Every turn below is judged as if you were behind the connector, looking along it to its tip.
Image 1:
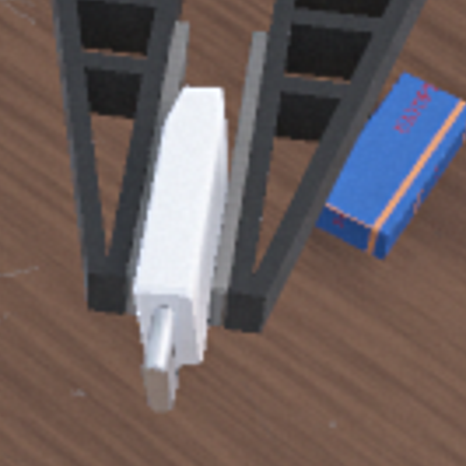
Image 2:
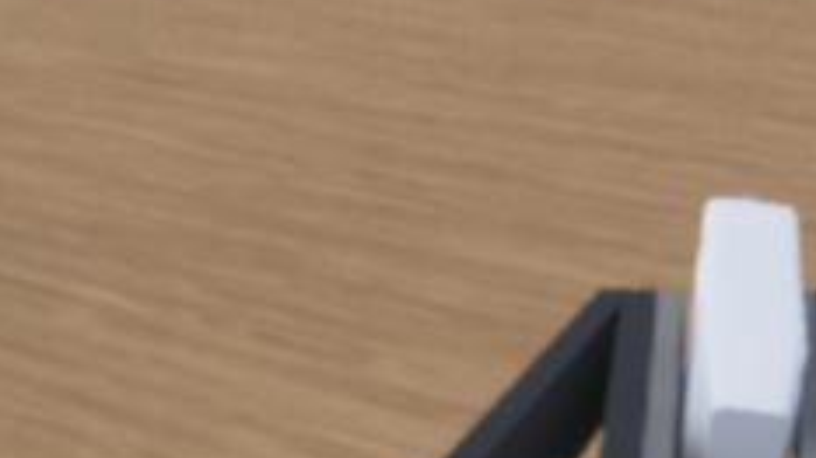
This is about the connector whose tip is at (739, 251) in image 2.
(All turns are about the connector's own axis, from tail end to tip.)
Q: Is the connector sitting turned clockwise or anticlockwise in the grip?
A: clockwise
